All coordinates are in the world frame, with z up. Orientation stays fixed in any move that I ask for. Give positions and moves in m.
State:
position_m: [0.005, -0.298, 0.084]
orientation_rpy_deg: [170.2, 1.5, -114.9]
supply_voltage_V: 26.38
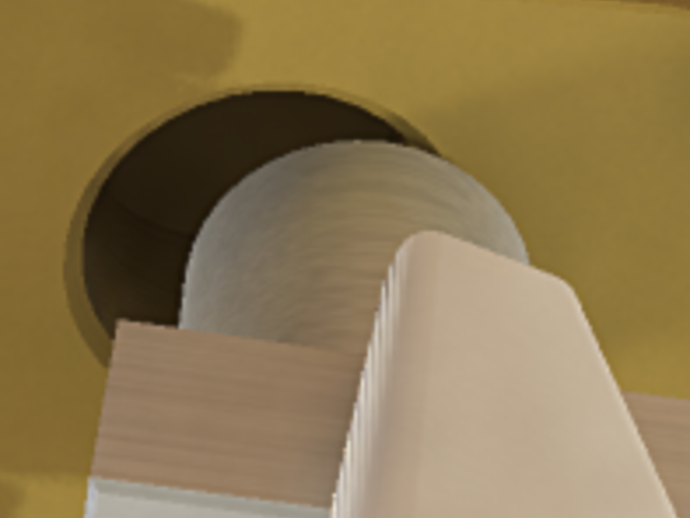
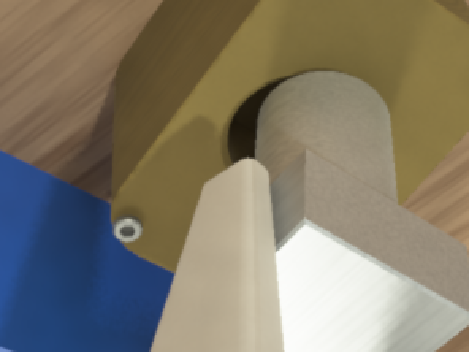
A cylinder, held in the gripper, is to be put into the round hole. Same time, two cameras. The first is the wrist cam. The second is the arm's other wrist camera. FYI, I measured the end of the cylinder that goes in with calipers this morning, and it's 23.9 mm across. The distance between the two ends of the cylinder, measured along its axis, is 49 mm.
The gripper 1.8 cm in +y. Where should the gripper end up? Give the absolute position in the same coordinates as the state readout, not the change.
[0.005, -0.280, 0.084]
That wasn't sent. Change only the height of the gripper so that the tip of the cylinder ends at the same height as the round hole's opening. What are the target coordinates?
[0.005, -0.298, 0.082]
